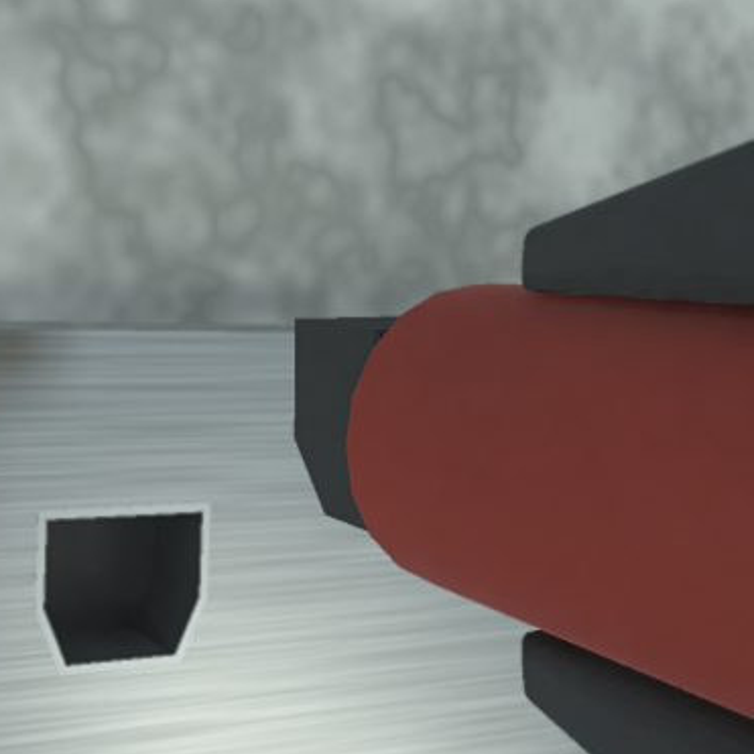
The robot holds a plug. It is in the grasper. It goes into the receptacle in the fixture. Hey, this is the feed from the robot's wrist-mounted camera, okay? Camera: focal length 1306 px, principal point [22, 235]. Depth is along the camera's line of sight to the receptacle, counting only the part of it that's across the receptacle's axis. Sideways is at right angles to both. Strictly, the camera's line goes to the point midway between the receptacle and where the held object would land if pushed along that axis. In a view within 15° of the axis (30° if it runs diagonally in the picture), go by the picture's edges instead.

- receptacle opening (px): [123, 587]
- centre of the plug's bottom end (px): [394, 412]
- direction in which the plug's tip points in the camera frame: [-0.34, -0.02, 0.94]
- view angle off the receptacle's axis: 31°
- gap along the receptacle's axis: 34 mm
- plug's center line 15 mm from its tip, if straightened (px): [578, 446]
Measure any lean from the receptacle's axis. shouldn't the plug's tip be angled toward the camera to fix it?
yes
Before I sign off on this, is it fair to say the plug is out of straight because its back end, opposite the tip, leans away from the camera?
No
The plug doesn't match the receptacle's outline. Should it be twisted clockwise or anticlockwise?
clockwise
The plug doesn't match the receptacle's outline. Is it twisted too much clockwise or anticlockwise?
anticlockwise
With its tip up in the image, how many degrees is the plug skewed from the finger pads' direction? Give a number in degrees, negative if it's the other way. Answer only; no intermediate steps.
+1
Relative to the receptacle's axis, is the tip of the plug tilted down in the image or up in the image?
up
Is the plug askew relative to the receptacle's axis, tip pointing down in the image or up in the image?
up
